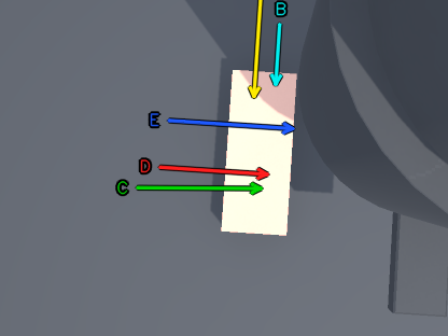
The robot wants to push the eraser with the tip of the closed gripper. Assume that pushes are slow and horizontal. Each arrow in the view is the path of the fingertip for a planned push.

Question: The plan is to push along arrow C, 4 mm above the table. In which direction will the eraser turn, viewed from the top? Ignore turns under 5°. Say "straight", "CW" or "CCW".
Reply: CCW
